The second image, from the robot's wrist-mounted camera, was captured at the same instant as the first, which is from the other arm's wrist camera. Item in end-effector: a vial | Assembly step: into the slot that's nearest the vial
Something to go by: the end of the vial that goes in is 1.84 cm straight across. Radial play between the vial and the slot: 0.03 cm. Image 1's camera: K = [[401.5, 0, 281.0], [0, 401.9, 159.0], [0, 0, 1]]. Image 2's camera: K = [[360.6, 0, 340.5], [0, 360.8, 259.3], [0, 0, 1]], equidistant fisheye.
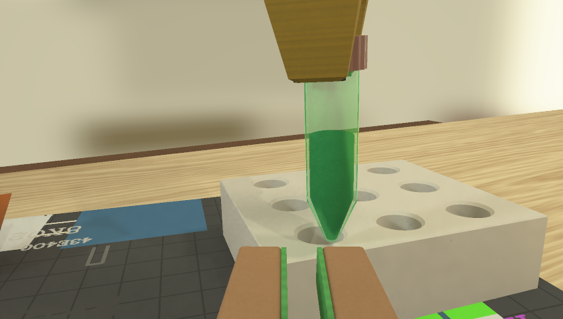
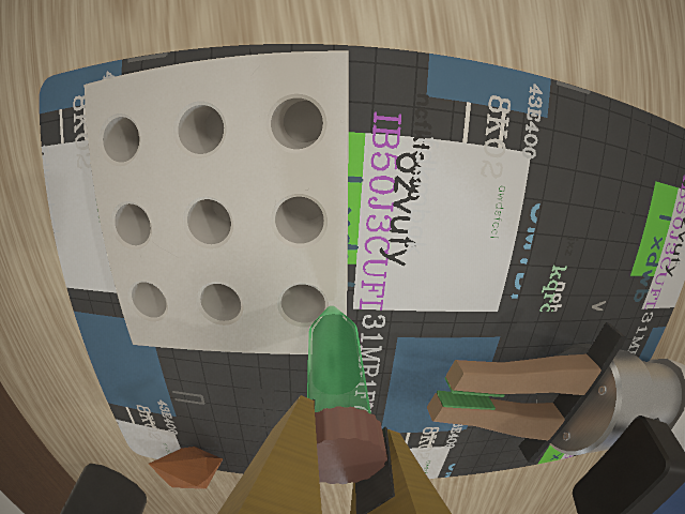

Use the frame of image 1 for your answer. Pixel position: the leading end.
[331, 239]
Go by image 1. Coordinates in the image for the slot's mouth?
[320, 232]
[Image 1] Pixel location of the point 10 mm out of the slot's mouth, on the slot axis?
[320, 209]
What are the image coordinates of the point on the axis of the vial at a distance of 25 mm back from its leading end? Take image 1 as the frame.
[331, 176]
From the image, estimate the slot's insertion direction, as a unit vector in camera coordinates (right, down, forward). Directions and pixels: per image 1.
[0.02, 0.97, 0.24]
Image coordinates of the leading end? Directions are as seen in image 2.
[331, 310]
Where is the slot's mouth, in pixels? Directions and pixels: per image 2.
[302, 305]
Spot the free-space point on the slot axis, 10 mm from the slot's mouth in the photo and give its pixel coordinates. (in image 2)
[300, 318]
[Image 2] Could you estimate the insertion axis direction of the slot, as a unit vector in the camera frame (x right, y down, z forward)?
[-0.01, -0.39, 0.92]
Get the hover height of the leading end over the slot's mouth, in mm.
2.5
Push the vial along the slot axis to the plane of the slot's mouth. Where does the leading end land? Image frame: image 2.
[331, 307]
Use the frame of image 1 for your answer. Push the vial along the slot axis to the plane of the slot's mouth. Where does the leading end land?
[331, 245]
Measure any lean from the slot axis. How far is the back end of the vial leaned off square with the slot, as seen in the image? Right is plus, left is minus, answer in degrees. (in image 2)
3°
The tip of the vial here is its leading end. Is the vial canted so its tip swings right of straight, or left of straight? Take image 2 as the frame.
Left
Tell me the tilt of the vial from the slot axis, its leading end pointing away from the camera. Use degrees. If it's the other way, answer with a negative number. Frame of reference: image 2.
-1
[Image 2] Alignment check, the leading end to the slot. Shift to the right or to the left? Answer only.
left
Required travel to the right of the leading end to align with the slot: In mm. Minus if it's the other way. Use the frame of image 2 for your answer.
-12.1
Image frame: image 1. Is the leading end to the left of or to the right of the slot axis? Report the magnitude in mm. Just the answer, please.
4.3 mm right
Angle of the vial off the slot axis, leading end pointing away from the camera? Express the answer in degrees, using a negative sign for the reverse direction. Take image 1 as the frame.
3
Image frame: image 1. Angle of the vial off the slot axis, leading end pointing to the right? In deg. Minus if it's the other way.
0
